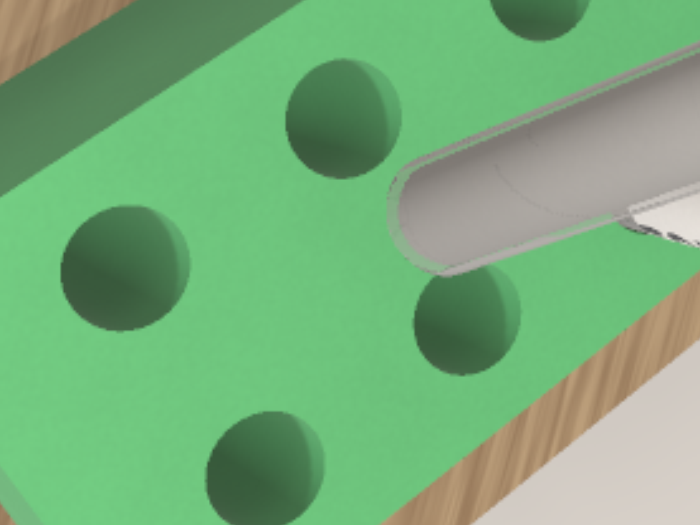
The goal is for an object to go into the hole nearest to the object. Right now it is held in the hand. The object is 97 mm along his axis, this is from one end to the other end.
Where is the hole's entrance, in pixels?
(344, 118)
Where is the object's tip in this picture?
(435, 217)
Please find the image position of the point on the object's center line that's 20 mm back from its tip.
(557, 171)
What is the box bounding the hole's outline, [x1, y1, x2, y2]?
[285, 58, 401, 178]
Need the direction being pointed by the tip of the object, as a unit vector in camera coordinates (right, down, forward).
[-0.68, 0.25, 0.69]
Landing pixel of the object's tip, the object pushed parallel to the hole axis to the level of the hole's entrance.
(359, 193)
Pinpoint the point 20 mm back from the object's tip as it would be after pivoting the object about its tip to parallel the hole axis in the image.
(527, 247)
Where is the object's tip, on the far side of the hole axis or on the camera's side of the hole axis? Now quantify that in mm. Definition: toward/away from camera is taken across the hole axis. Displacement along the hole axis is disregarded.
3.9 mm to the far side
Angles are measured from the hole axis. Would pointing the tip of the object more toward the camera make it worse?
Yes
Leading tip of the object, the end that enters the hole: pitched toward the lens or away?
Toward the lens
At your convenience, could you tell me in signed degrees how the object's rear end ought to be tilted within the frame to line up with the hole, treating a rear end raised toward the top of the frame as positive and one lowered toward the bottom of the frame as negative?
-21°
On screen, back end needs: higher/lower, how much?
Lower, 21°
